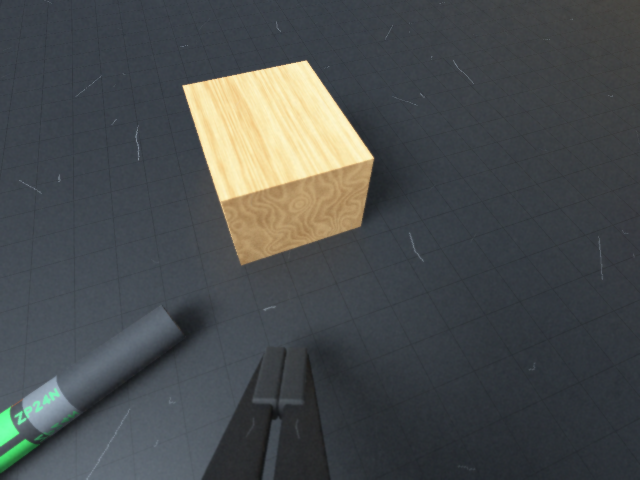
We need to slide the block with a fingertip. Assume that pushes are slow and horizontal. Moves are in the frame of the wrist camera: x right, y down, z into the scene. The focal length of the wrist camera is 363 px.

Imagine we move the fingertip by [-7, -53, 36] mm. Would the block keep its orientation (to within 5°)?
Yes.
